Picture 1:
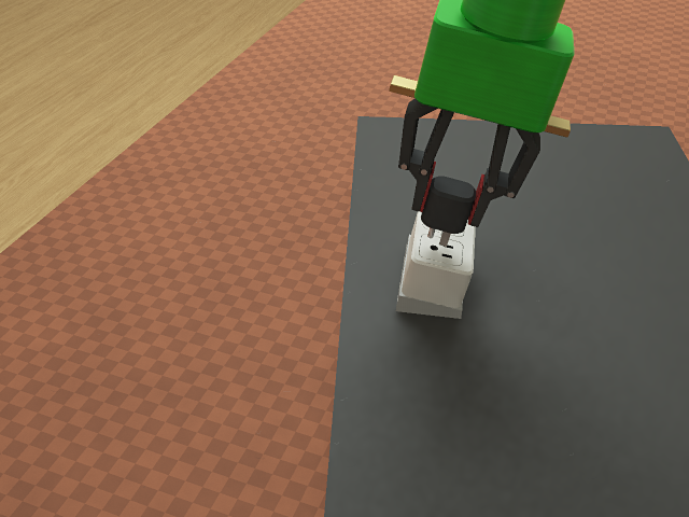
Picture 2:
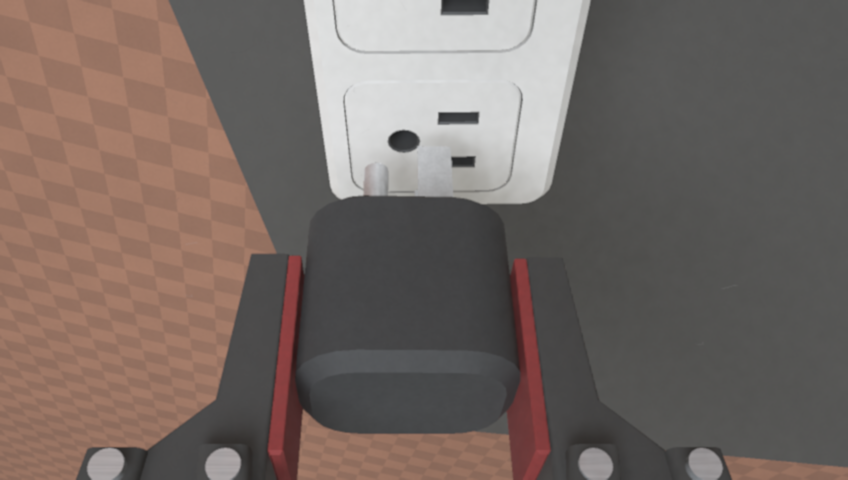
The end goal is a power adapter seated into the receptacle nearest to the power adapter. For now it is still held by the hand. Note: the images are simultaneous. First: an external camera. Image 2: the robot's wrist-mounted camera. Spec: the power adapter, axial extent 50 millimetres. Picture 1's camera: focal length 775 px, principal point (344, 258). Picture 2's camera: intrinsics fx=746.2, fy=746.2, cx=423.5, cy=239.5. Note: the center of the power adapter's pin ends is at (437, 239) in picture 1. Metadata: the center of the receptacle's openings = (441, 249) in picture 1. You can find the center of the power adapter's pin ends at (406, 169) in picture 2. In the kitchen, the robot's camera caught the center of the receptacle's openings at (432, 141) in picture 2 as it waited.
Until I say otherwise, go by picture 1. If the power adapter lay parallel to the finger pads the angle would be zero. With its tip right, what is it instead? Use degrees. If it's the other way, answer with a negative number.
0
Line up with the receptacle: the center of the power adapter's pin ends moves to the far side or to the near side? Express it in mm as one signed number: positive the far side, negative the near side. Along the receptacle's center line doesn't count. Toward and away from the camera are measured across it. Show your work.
Picture 1: tip at (437, 239), receptacle at (441, 249)
Picture 2: tip at (406, 169), receptacle at (432, 141)
Let g be the gap along the axis, d the offset away from picture 1's camera, and s the offset to the right in picture 1
s ≈ -5.5 mm
In picture 1 it looks 6.9 mm out along the axis: 0.81 g + 0.59 d = 6.9
In picture 2 it looks 5.4 mm out along the axis: 0.71 g - 0.69 d + 0.11 s = 5.4
Solving: g = 8.5 mm, d = 0.0 mm
Final answer: 0.0
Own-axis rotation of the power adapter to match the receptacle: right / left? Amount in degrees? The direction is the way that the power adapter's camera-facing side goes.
3° right
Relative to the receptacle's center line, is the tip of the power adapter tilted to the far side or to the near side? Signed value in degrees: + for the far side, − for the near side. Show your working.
If it were straight, the power adapter would be seen about 54° from end-on
It's seen about 54° from end-on
Its rear end leans 54 - 54 = 0°
Final answer: 0
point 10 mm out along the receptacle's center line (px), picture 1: (444, 239)
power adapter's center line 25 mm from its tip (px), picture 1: (445, 213)
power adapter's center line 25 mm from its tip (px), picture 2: (406, 273)
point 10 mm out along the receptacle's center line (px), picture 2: (433, 177)
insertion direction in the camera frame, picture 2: [-0.02, -0.80, 0.60]
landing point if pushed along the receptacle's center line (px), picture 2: (405, 139)
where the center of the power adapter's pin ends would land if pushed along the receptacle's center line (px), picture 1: (434, 247)
